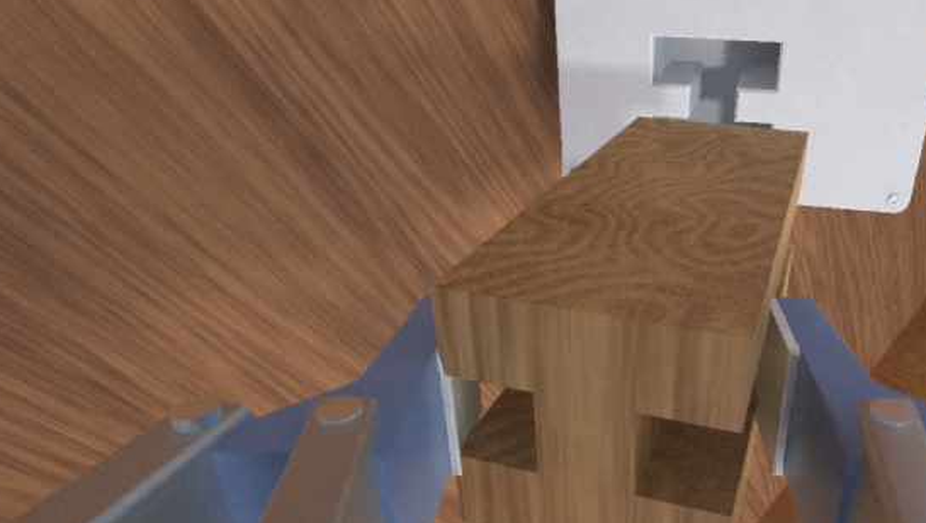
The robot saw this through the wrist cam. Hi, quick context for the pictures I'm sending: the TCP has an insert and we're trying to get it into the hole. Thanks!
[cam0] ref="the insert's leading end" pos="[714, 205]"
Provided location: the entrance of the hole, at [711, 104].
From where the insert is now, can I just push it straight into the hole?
Not yet. Tilt the insert's back end 5° to the right, pivoting on its tip. Shift the insert 11 mm to the left. Then guide it straight in.
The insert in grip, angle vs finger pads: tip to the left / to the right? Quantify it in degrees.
right, 17°
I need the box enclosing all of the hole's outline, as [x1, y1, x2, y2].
[650, 36, 779, 167]
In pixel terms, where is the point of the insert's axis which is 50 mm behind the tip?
[666, 294]
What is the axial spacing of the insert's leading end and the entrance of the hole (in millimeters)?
83 mm
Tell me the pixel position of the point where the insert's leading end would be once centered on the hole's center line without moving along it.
[675, 188]
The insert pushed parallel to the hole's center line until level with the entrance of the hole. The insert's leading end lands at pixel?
[740, 115]
